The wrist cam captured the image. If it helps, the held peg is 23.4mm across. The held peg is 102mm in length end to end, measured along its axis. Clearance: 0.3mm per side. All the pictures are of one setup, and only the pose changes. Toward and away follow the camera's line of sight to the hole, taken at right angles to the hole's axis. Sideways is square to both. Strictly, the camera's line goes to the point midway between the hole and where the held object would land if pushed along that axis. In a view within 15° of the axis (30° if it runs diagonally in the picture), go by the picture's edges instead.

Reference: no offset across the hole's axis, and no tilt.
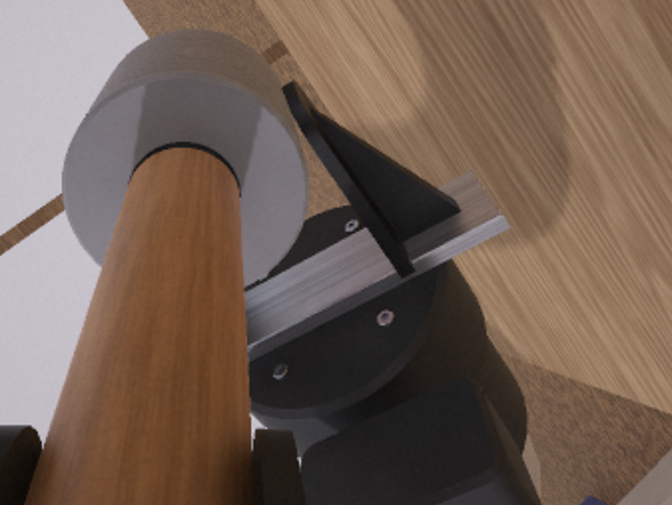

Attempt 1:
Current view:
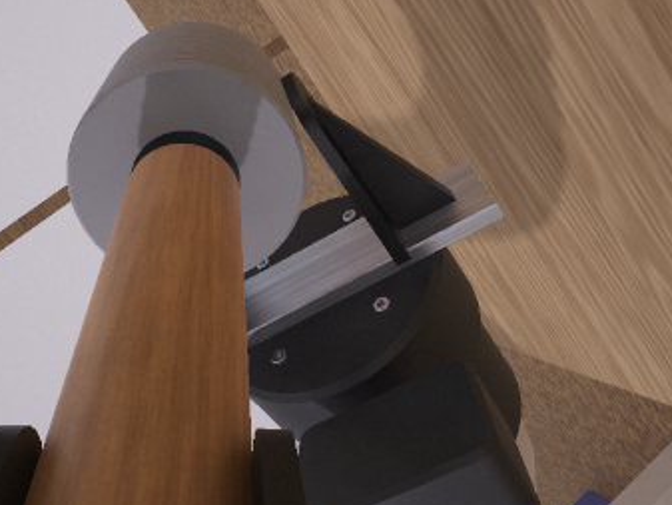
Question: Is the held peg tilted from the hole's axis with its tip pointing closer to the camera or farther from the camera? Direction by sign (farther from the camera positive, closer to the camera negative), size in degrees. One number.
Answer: 0
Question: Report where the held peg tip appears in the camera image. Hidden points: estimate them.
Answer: [184, 192]
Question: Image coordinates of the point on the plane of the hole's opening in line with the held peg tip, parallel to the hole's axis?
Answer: [185, 181]
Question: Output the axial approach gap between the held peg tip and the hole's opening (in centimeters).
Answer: 0.60

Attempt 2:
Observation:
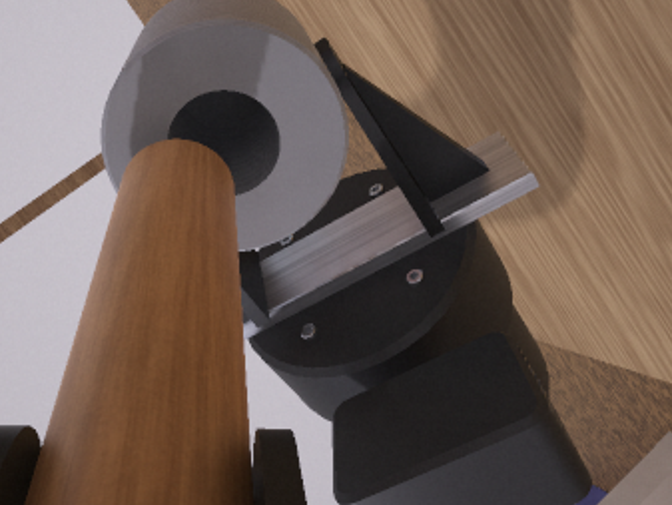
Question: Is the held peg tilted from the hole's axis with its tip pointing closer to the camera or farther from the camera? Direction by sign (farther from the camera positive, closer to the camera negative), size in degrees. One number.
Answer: -1
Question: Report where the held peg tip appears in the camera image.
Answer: [178, 188]
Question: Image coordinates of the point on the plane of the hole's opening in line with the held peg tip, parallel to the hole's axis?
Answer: [179, 179]
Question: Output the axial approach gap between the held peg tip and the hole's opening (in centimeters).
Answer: 0.46

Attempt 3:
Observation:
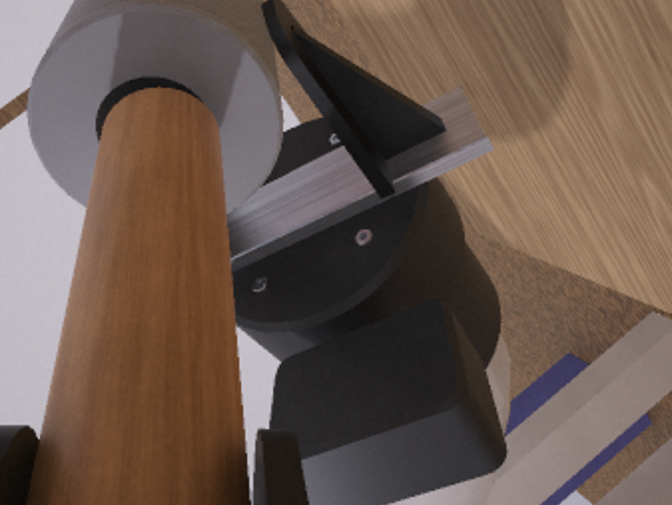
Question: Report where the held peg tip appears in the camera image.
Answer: [161, 136]
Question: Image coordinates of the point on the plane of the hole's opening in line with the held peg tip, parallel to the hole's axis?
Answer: [163, 128]
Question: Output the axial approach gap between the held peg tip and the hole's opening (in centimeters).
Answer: 0.35

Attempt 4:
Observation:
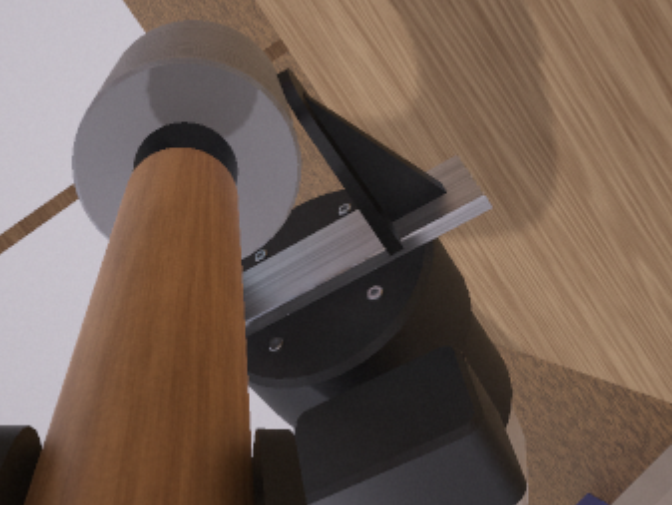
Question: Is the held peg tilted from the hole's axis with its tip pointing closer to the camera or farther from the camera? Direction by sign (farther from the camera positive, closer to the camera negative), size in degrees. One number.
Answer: 0
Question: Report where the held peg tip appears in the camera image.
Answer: [182, 196]
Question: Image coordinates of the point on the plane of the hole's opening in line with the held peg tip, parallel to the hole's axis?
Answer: [185, 172]
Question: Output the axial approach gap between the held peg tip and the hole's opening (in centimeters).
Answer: 1.36

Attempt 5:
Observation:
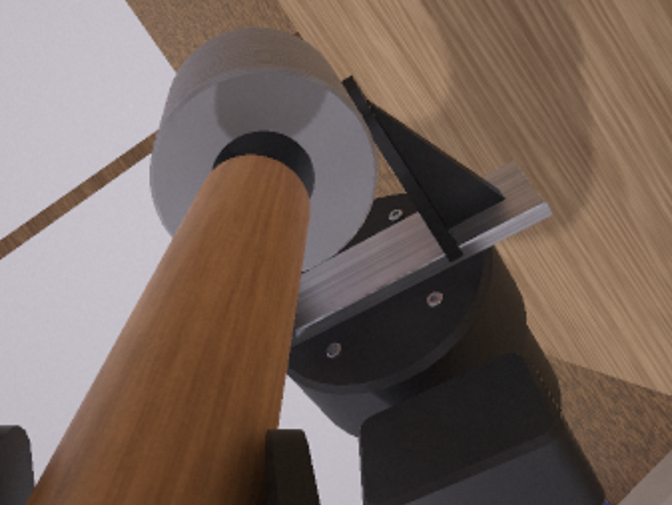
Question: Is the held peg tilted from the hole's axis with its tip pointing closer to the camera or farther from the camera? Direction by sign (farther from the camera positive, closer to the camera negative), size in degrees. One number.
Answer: 2
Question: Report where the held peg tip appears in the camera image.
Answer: [255, 204]
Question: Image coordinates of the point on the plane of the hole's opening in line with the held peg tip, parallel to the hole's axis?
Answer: [252, 179]
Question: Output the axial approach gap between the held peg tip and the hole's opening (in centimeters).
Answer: 1.41

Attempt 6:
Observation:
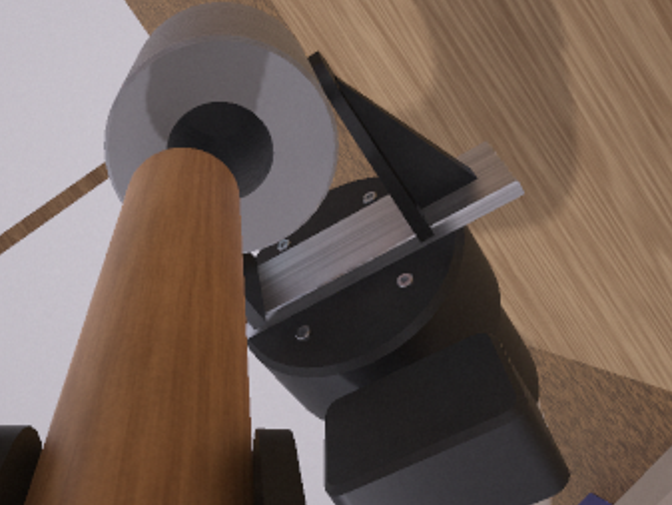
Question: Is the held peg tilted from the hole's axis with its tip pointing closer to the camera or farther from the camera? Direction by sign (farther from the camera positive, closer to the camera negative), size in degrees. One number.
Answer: 0
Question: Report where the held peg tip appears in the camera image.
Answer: [184, 197]
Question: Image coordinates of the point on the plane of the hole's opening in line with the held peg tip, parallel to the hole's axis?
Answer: [186, 175]
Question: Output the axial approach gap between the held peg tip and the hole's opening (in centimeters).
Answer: 1.19

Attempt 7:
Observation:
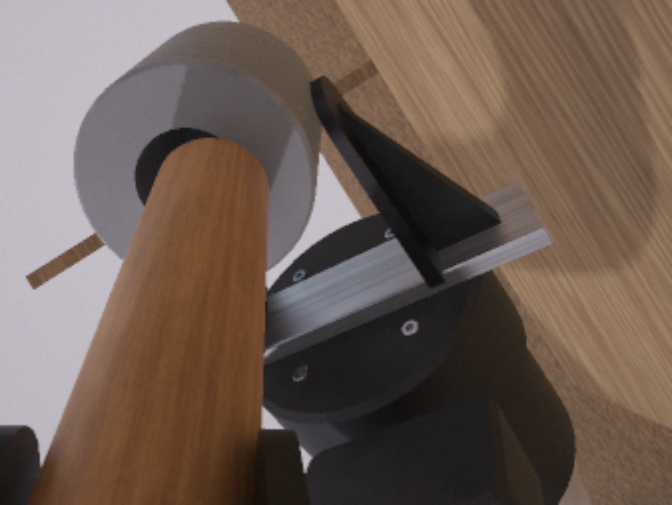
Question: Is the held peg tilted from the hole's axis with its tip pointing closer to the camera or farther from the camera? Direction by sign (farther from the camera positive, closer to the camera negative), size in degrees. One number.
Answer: 0
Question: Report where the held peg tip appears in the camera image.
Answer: [213, 187]
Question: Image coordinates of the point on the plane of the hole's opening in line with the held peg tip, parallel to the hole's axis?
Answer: [214, 184]
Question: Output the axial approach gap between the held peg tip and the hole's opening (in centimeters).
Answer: 0.16
